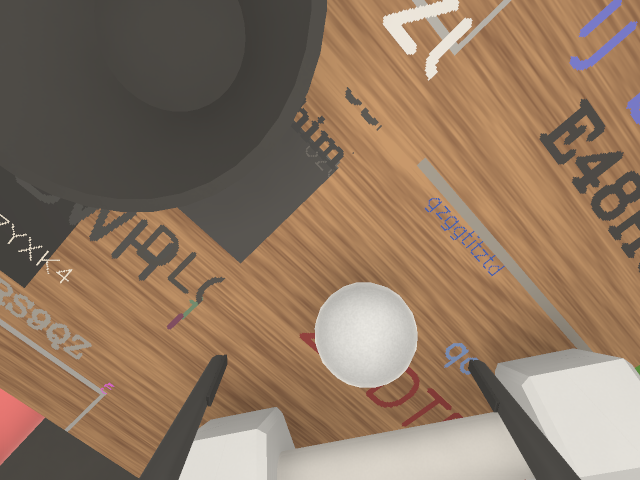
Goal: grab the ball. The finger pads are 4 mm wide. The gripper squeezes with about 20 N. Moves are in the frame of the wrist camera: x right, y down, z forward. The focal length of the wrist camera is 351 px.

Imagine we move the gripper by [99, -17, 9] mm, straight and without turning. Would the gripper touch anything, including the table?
Yes

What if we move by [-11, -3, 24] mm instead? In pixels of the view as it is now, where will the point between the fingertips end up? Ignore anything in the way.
[316, 334]

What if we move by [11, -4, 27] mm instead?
[367, 329]

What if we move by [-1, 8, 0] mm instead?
[346, 385]

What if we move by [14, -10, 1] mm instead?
[387, 333]

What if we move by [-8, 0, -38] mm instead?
[326, 415]

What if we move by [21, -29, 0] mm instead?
[406, 277]
